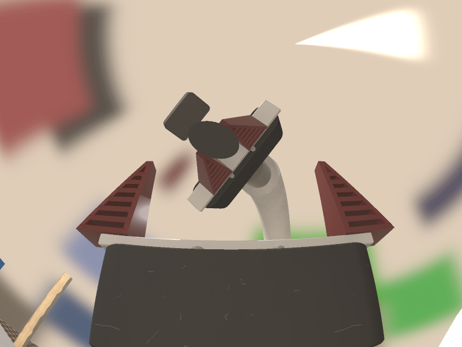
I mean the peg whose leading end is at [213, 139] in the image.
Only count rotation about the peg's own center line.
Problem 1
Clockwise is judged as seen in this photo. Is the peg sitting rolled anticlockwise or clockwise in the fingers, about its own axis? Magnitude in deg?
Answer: 17° anticlockwise
